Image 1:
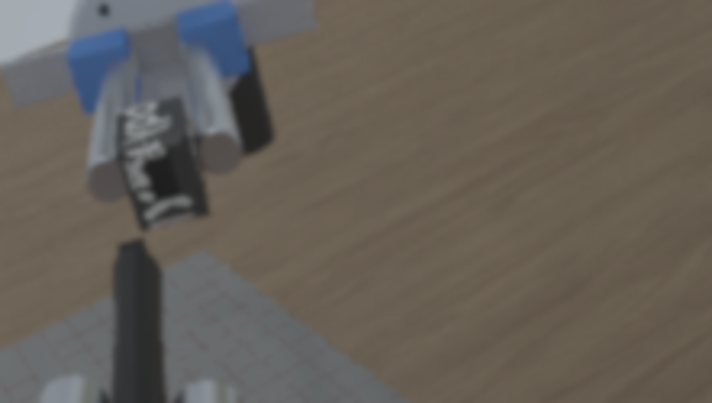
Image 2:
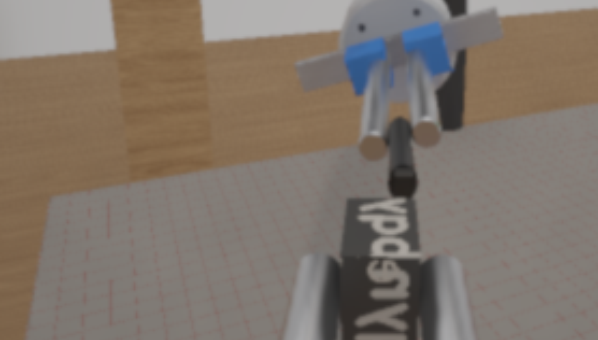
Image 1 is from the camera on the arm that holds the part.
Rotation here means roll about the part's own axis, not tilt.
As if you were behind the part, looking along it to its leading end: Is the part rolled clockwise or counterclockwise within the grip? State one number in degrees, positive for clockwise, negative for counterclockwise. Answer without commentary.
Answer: -18
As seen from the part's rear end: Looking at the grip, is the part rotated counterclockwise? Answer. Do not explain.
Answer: yes
